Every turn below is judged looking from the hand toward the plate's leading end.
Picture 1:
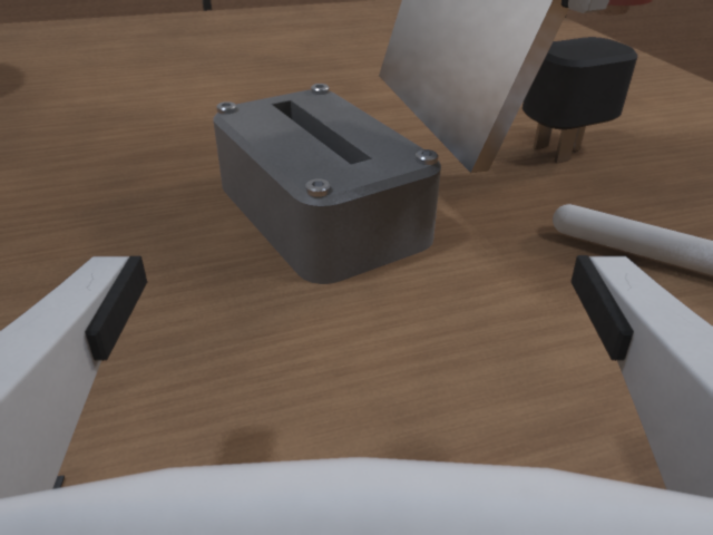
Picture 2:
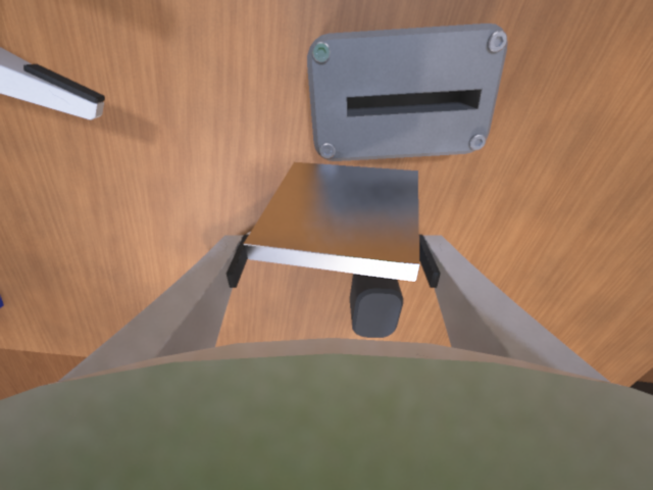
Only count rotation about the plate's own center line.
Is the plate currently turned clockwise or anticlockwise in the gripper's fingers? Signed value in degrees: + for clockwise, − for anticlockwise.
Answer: -2

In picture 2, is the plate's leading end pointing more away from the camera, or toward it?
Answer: Away
